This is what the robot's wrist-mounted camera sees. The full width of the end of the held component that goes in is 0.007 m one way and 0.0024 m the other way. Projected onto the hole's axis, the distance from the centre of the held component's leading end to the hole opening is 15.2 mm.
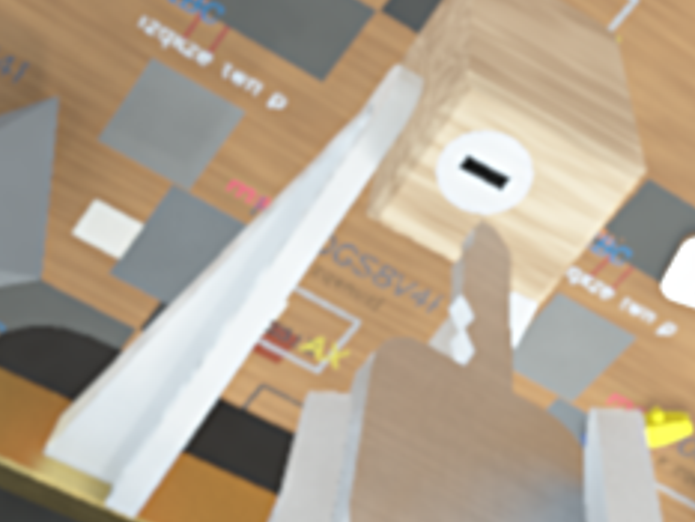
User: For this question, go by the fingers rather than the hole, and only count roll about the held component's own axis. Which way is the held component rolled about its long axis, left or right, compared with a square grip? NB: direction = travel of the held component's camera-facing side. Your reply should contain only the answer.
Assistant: Right
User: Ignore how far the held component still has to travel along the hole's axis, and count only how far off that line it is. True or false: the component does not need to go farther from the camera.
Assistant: False
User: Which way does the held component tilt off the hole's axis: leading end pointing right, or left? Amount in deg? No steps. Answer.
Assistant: 0°
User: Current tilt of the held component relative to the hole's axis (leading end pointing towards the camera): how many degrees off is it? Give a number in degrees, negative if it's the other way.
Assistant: 0
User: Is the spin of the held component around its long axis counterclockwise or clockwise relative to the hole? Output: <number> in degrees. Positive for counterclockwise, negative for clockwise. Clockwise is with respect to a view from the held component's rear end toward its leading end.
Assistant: -3
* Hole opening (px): (484, 172)
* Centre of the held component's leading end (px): (482, 230)
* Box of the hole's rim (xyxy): [456, 152, 512, 192]
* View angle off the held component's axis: 37°
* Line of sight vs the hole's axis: 35°
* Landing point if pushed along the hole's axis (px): (485, 158)
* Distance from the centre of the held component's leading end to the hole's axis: 2.3 mm
